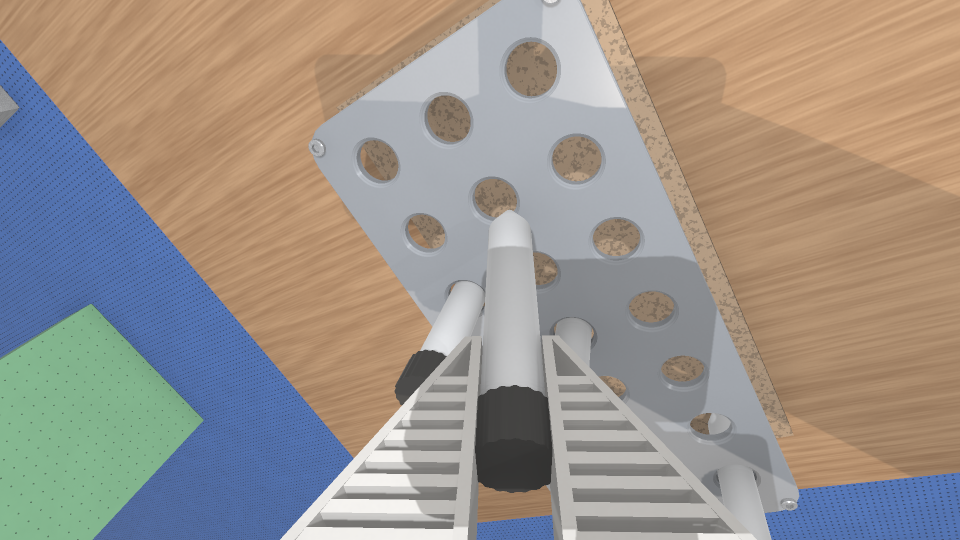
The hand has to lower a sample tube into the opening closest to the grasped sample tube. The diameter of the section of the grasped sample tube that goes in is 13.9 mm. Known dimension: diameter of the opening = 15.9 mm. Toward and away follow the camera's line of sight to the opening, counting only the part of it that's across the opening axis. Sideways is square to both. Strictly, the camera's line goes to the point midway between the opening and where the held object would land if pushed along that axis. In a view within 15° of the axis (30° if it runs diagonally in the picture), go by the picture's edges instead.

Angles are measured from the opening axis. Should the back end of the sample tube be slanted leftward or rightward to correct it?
It should be slanted leftward.
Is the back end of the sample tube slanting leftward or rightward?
It slants rightward.
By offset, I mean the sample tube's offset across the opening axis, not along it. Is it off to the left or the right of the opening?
right
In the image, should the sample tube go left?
Yes
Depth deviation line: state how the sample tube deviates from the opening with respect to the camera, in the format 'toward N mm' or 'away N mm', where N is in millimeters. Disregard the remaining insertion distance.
away 1.2 mm
